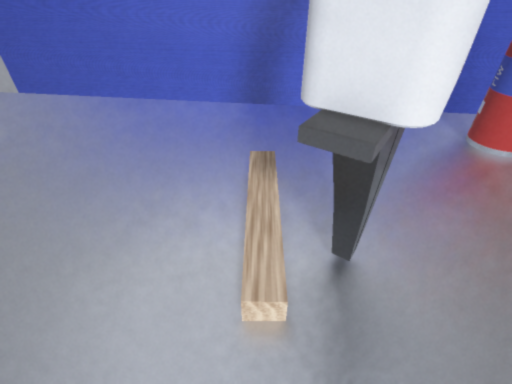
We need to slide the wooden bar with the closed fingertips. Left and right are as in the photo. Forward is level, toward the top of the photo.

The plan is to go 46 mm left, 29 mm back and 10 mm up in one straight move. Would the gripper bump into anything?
Yes
